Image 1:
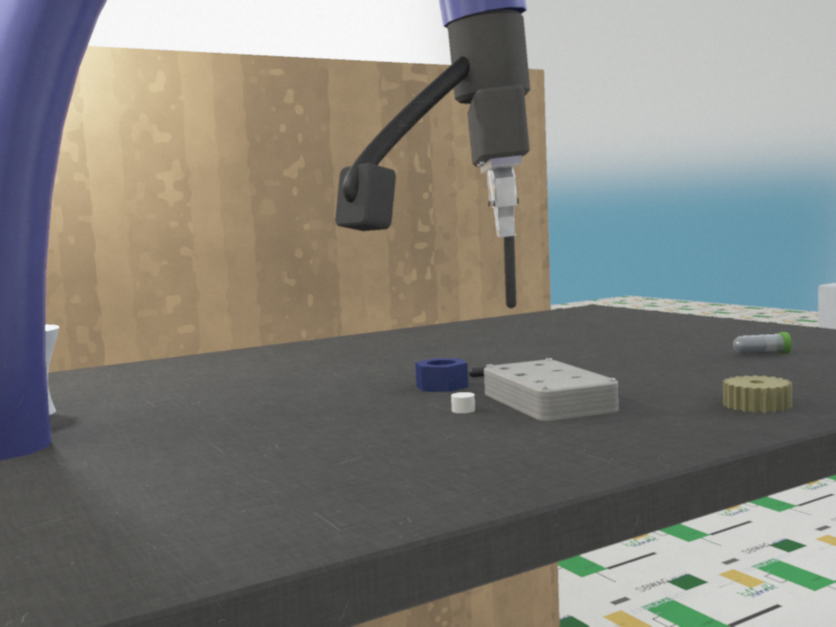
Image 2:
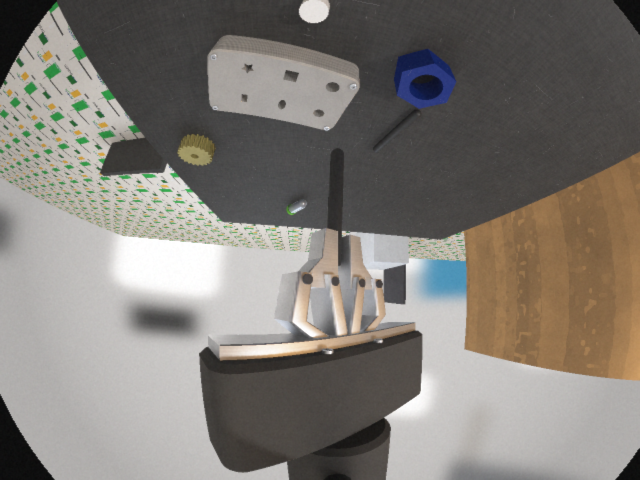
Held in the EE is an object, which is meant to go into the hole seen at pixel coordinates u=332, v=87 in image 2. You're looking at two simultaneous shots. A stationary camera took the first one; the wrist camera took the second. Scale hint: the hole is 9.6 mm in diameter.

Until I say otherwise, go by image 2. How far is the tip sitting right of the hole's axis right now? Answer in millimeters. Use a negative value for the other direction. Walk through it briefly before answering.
Tip at x=337, y=149, hole at x=332, y=87
Gap along the axis ≈ 44.7 mm
Pushed straight in, it lands at x=339, y=102
Its miss has a component of 7.8 px right
Scale that way ≈ 1.42 px/mm
Offset = 7.8 / 1.42 = 5.5 mm
Final answer: +5.5

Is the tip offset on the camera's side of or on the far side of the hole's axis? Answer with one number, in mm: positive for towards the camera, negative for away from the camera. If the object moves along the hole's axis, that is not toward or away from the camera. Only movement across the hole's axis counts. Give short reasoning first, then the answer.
Image 2: tip at x=337, y=149, hole at x=332, y=87
Image 1: tip at x=511, y=308, hole at x=504, y=368
Let g be the gap along the axis, d the offset away from image 2's camera, and s the offset to the right in image 2
s ≈ 5.5 mm
In image 2 it looks 39.5 mm out along the axis: 0.63 g + 0.77 d - 0.02 s = 39.5
In image 1 it looks 46.5 mm out along the axis: 0.98 g + 0.13 d + 0.13 s = 46.5
Solving: g = 44.8 mm, d = 14.8 mm
Final answer: -14.8
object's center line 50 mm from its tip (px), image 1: x=509, y=244
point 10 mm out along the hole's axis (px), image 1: x=504, y=355
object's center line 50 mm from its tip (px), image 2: x=334, y=224
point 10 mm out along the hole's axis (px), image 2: x=332, y=96
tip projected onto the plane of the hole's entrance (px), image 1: x=513, y=364
